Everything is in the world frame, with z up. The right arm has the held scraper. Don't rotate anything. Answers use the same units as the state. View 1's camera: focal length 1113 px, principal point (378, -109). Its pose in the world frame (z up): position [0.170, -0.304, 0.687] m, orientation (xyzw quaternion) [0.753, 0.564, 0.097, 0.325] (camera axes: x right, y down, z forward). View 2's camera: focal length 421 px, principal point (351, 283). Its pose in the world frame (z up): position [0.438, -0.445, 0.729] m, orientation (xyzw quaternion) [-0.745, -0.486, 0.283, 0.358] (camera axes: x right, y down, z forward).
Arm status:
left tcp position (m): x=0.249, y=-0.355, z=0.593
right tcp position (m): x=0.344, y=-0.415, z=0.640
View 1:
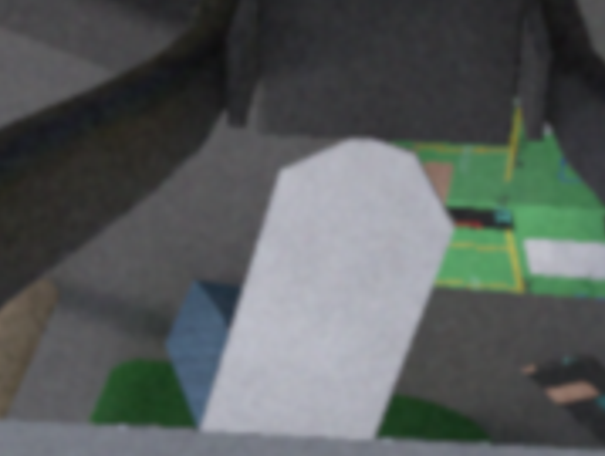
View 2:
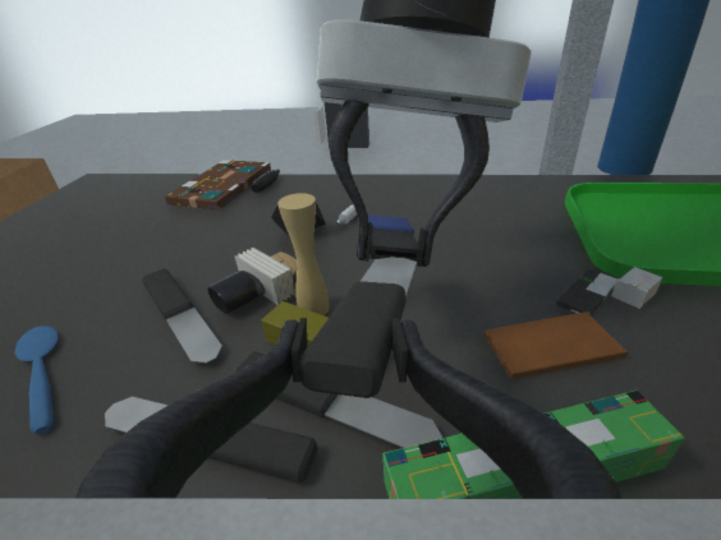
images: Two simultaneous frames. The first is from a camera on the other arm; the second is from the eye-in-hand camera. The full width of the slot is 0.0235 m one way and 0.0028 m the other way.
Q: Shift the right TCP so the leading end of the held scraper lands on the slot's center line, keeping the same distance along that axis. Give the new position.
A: x=0.344, y=-0.415, z=0.641
